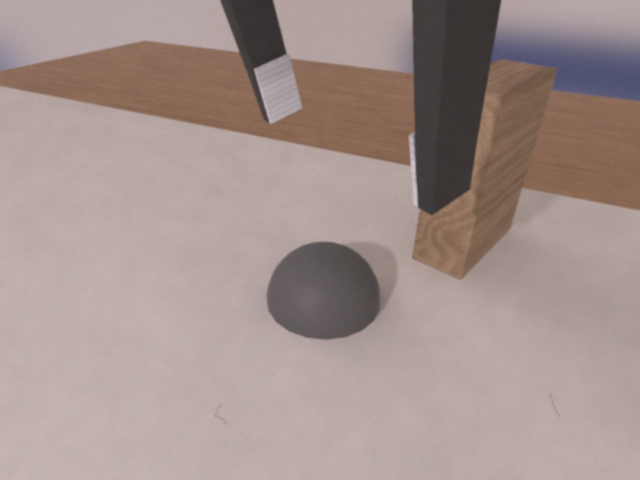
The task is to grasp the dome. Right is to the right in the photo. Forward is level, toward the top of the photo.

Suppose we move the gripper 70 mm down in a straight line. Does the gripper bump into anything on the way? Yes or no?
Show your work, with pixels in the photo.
Path of the gripper's tip: (347, 147) to (339, 295)
Height above the table: 66 mm to -4 mm
After 66 mm, a finger hits the table at (394, 361).
Answer: Yes
